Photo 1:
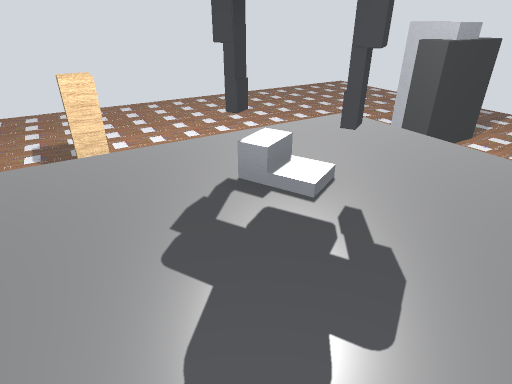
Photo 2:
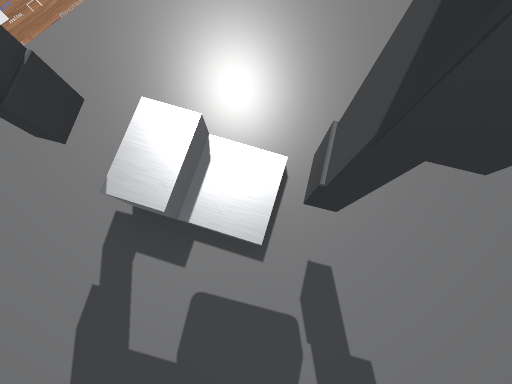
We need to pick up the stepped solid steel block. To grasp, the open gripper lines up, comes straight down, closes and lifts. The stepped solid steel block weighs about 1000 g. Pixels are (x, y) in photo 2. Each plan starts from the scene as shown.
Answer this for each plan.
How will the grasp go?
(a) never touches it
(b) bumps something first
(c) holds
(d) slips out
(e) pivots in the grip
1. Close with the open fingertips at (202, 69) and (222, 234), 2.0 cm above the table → d
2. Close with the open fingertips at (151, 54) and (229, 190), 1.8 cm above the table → d
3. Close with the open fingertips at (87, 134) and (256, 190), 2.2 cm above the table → c
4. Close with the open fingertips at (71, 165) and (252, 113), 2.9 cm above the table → e
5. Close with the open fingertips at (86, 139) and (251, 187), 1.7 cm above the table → c
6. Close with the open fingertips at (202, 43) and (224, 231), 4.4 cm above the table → a
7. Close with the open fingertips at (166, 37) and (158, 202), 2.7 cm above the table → b
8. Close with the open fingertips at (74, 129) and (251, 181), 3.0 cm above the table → c
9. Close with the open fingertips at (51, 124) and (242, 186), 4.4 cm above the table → a
